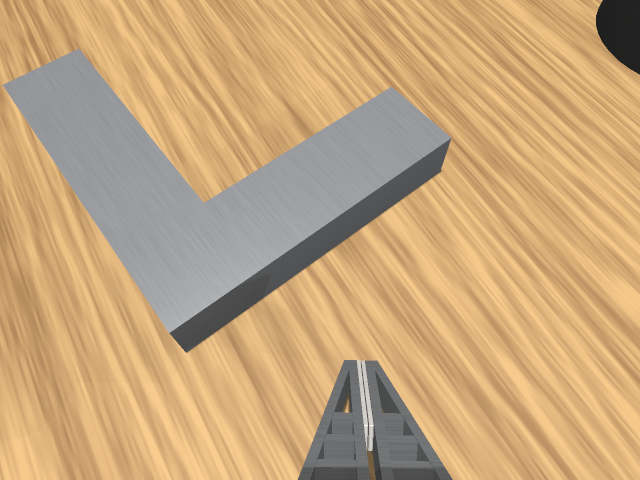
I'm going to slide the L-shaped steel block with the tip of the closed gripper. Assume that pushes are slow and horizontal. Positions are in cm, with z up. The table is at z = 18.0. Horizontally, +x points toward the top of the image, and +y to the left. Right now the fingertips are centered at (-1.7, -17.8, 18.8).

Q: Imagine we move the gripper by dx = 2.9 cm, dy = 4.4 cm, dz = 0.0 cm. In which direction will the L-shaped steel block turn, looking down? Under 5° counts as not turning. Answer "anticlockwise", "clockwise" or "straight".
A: clockwise

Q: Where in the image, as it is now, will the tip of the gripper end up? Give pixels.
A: (208, 273)

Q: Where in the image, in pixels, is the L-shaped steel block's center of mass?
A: (208, 185)

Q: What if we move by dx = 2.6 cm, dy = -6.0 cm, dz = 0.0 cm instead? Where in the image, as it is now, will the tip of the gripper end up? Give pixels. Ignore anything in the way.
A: (562, 281)

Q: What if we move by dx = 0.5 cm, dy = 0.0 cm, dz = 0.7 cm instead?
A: (361, 346)

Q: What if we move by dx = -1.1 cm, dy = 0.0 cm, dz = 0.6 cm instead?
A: (363, 411)

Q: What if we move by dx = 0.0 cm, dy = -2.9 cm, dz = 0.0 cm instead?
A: (468, 370)
